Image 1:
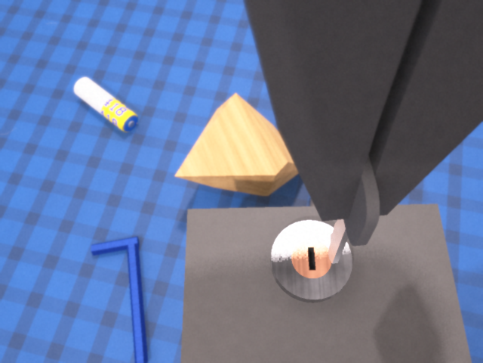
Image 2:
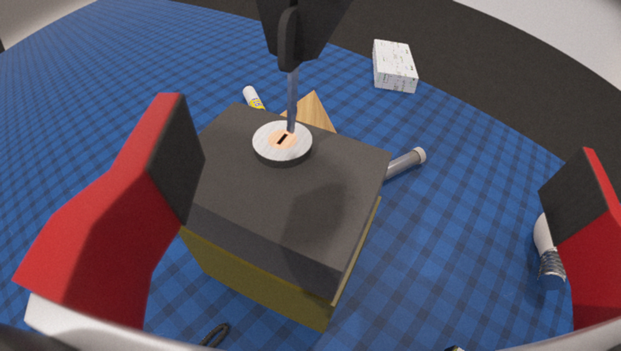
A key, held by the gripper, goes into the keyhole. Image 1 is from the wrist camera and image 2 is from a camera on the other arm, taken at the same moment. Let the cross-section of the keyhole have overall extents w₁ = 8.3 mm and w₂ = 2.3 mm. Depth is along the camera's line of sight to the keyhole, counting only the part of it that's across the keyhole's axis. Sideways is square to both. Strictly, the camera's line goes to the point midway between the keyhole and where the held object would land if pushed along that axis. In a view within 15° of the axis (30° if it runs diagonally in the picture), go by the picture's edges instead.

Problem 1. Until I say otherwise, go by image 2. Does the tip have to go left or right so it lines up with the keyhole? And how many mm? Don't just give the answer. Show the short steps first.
Tip at (291, 132), keyhole at (282, 139)
Gap along the axis ≈ 7.1 mm
Pushed straight in, it lands at (292, 144)
Its miss has a component of 9.5 px right
Scale that way ≈ 2.16 px/mm
Offset = 9.5 / 2.16 = 4.4 mm
Answer: 4.4 mm left

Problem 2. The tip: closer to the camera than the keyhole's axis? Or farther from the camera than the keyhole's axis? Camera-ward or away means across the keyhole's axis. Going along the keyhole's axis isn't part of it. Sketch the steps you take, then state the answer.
Image 2: tip at (291, 132), keyhole at (282, 139)
Image 1: tip at (331, 255), keyhole at (311, 258)
Let g be the gap along the axis, d the offset away from image 2's camera, and s the offset to the right in image 2
s ≈ 4.4 mm
In image 2 it looks 2.8 mm out along the axis: 0.74 g + 0.67 d - 0.01 s = 2.8
In image 1 it looks 5.5 mm across the axis (right is positive): -0.82 d + 0.58 s = 5.5
Solving: g = 7.1 mm, d = -3.6 mm
Answer: Closer

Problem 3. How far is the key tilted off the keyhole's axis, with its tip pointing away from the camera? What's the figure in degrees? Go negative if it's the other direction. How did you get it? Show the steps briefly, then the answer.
If it were straight, the key would be seen about 49° from end-on
It's seen about 54° from end-on
Its back end leans 54 - 49 = 5° farther from the camera, so its tip points closer to the camera
Answer: -5

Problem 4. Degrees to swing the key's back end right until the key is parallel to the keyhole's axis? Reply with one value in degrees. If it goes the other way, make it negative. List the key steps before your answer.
Tip at (291, 132)
50 mm back along its center line: (296, 21)
If it were straight, that would be at (291, 24)
The difference has a component of 5.1 px right
At about 2.87 px/mm, that's 5.1 / 2.87 = 1.8 mm
Its back end leans asin(1.8 / 50) = 2° that way, so its tip points left
Answer: -2
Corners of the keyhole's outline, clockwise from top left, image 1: (307, 246), (314, 246), (315, 270), (309, 270)
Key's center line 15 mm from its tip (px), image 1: (338, 237)
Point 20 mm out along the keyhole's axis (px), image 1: (318, 240)
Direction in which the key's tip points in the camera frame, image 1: [0.04, 0.51, 0.86]
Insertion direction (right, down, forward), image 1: [0.03, 0.43, 0.90]
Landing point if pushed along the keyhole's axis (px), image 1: (328, 261)

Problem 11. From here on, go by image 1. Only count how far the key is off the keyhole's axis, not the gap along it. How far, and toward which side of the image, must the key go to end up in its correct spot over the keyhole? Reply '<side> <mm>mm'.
left 5.4mm

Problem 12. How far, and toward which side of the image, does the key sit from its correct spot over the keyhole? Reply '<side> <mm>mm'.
right 5.4mm
